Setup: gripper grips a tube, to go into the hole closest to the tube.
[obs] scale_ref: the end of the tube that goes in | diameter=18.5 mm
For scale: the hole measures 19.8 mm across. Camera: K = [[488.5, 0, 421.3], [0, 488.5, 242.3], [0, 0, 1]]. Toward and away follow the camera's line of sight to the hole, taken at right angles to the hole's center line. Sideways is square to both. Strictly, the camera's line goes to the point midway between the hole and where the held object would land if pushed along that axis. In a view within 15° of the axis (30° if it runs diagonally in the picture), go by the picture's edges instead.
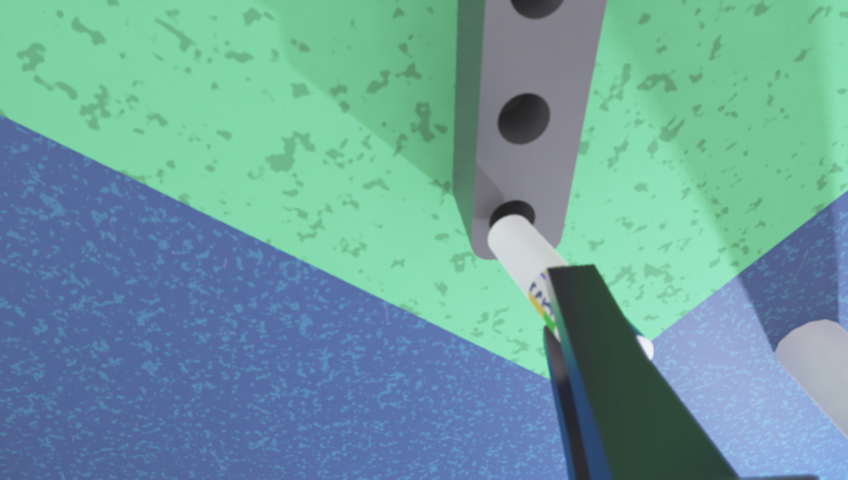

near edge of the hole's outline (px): (504, 202)

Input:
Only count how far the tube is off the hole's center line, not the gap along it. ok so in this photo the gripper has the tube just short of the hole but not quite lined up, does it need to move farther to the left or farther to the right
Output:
farther to the right

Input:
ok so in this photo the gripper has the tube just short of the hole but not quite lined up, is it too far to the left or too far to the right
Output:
too far to the left
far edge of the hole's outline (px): (520, 237)
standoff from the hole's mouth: 7.4 mm
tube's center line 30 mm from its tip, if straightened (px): (529, 280)
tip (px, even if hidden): (508, 234)
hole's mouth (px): (512, 220)
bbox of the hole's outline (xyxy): [489, 200, 535, 239]

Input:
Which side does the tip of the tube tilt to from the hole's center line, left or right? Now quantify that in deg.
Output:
left, 10 deg

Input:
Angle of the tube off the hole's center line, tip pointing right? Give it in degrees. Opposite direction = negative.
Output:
-10
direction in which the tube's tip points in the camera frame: [-0.28, -0.52, 0.81]
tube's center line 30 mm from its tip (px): (543, 276)
